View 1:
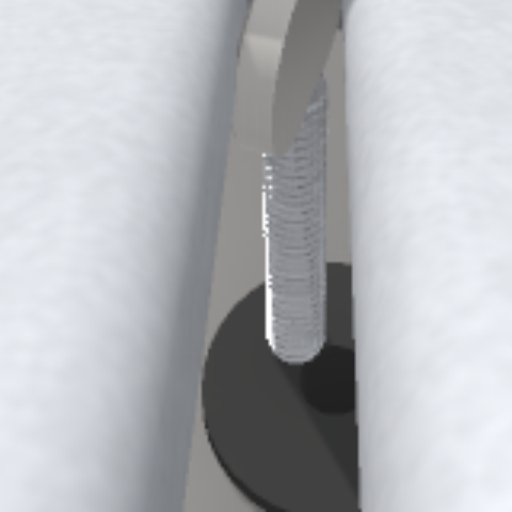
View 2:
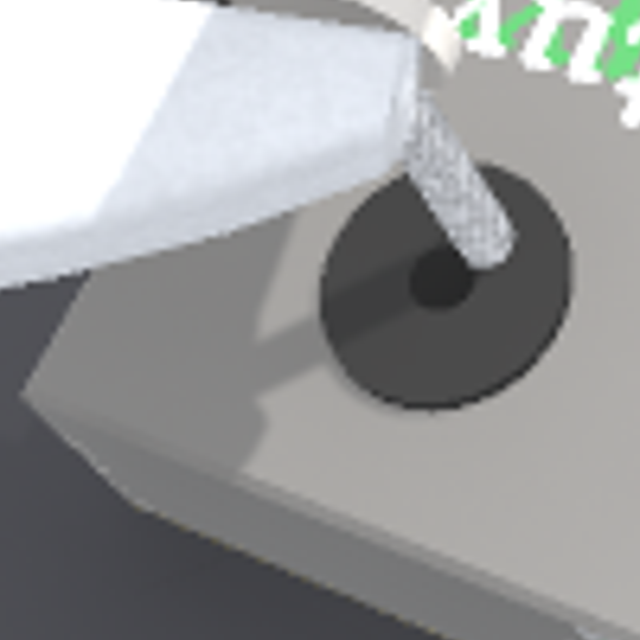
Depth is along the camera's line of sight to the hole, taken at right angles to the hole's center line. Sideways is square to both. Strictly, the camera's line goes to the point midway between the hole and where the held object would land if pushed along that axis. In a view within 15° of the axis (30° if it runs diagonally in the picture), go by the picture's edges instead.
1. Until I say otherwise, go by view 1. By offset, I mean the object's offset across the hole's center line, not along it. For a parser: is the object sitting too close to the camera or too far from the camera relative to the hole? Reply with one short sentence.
It is too far from the camera.
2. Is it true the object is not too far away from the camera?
No
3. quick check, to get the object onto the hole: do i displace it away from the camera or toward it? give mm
toward the camera, 3 mm
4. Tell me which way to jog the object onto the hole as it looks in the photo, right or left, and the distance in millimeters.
Right, 3 millimeters
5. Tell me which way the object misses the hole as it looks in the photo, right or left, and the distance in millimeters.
Left, 3 millimeters
